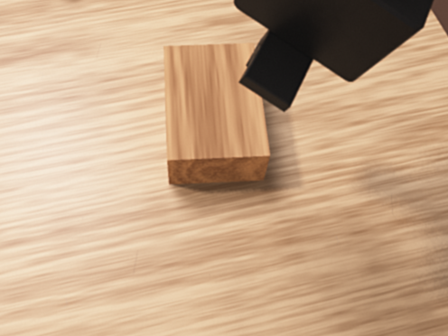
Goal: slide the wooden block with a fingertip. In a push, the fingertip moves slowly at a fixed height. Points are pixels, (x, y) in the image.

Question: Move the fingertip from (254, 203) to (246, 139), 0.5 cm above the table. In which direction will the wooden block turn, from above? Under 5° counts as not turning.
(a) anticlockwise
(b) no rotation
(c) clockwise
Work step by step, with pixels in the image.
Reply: In the image, it goes mostly up.
The center of mass is at (212, 111). Projected to the push's height, it's at (211, 121).
The push's line passes right of the center of mass.
Pushing up, right of the center of mass, turns it counterclockwise.
Answer: a
